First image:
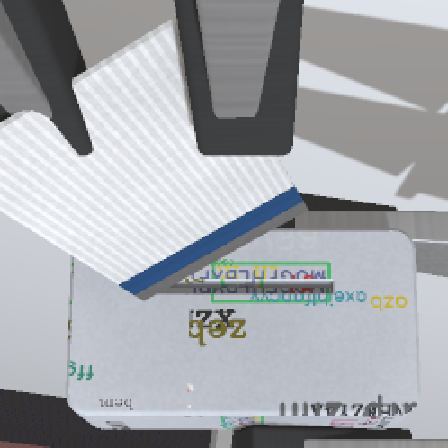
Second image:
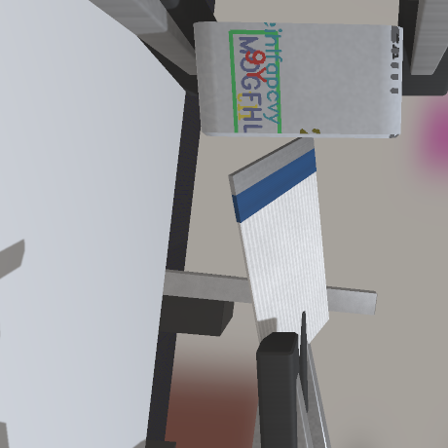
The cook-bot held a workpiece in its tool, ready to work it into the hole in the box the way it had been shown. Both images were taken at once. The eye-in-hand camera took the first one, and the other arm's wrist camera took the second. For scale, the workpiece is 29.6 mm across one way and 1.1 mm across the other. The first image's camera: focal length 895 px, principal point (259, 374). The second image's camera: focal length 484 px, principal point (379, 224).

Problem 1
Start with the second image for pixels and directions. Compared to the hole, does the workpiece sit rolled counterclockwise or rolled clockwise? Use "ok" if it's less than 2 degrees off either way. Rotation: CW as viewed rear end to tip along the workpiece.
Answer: counterclockwise
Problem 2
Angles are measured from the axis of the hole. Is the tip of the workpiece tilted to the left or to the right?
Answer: The tip is tilted to the left.
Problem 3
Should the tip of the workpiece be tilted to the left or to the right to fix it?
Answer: The tip should be tilted to the right.
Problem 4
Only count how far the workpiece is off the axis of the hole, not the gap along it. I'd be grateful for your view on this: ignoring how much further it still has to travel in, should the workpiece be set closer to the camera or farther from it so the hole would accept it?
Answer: closer
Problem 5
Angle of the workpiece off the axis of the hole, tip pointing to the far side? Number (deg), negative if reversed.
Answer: -13
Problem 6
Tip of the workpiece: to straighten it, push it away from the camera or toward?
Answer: Away
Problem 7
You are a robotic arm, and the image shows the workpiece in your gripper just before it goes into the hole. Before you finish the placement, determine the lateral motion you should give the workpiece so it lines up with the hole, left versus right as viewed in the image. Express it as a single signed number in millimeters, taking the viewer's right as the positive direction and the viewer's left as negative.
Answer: +3.4 mm
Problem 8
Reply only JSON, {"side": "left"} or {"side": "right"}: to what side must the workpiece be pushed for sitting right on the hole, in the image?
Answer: {"side": "right"}
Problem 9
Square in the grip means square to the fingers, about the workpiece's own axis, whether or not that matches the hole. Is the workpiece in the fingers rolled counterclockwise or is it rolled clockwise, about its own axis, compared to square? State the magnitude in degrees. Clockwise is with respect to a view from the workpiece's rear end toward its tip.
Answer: counterclockwise, 26 degrees
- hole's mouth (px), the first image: (238, 286)
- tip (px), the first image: (223, 253)
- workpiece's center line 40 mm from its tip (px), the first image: (124, 155)
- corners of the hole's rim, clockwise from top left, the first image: (143, 280), (333, 280), (333, 292), (142, 292)
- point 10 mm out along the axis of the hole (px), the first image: (236, 266)
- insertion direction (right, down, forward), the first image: [0.00, 0.20, 0.98]
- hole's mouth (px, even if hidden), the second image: (291, 127)
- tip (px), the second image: (275, 151)
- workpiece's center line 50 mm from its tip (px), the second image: (298, 333)
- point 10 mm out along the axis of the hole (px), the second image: (292, 175)
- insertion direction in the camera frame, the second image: [0.01, -0.97, -0.24]
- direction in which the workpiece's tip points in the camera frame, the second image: [-0.02, -0.88, -0.47]
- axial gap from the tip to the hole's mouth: 5.0 mm
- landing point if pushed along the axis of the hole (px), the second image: (274, 127)
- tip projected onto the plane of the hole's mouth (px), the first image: (224, 263)
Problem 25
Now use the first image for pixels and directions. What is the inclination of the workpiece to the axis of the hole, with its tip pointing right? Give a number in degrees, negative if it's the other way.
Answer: 14
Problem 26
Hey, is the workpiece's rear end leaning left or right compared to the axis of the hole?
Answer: left
